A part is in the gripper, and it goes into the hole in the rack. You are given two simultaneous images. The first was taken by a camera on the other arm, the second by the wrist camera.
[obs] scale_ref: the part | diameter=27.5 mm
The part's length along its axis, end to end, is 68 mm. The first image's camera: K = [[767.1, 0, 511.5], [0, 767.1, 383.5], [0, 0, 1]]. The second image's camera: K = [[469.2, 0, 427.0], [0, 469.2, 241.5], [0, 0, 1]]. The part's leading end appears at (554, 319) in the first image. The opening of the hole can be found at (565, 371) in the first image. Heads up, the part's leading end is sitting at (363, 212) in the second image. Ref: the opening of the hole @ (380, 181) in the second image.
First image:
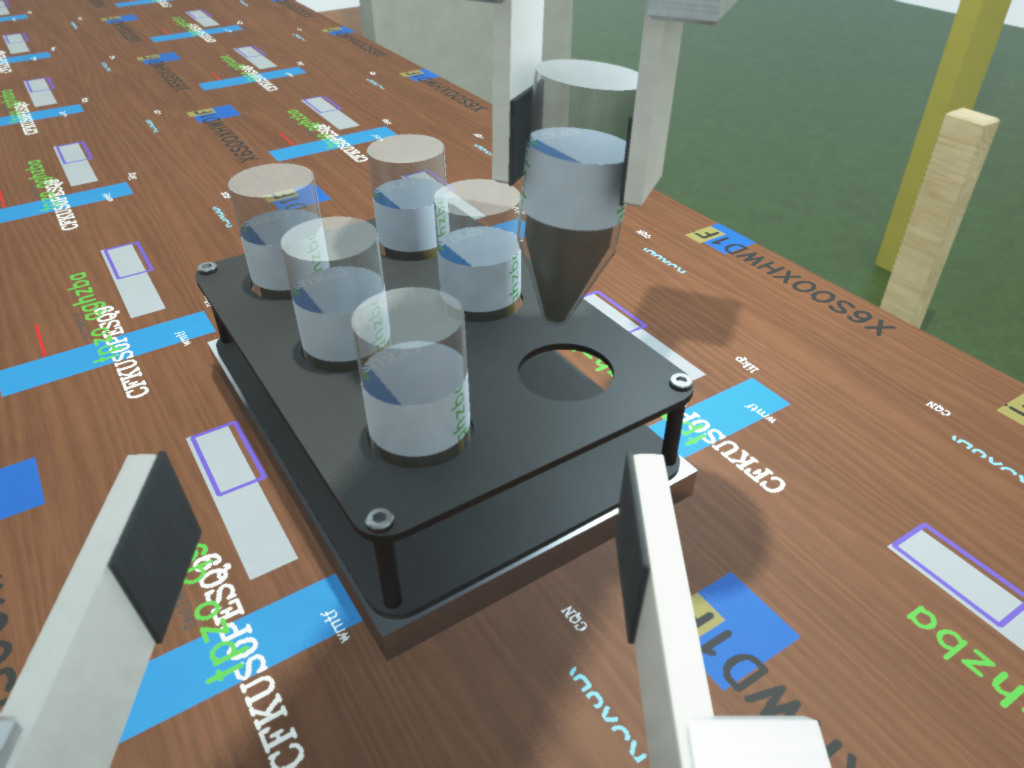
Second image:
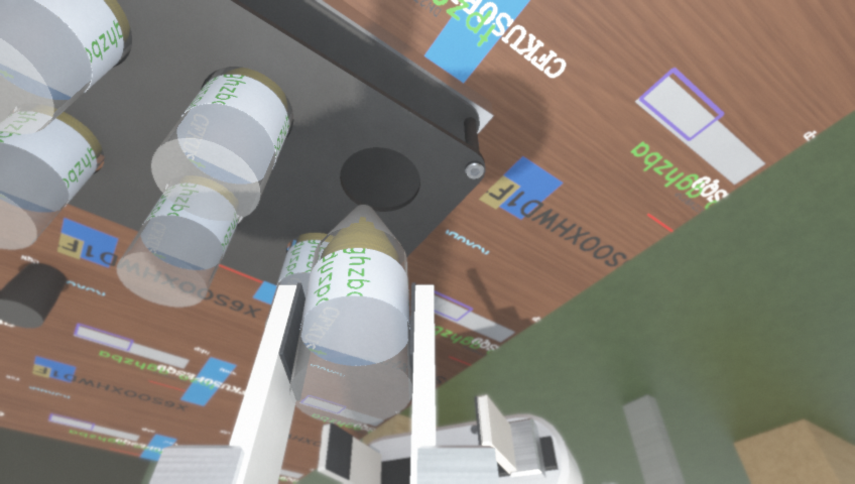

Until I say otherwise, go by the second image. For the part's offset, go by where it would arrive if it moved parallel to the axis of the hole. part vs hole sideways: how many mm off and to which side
4 mm, left

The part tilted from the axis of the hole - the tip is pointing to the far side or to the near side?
Far side

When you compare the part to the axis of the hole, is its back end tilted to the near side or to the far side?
Near side

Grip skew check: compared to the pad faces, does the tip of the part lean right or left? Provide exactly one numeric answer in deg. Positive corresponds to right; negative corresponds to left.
-4
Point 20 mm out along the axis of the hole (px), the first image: (568, 315)
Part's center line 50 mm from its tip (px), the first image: (580, 149)
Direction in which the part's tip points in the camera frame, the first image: [-0.10, 0.81, 0.57]
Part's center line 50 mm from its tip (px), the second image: (356, 329)
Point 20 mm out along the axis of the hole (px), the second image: (375, 218)
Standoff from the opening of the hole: 17 mm
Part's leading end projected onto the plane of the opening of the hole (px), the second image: (369, 180)
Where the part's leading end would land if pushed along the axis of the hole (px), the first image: (553, 367)

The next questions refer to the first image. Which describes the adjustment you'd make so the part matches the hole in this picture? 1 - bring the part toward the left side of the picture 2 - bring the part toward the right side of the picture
2

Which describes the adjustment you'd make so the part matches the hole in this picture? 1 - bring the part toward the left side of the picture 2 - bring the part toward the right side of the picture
2

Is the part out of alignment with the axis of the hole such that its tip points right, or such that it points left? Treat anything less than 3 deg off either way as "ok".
Left

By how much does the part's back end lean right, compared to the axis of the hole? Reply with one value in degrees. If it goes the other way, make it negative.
6
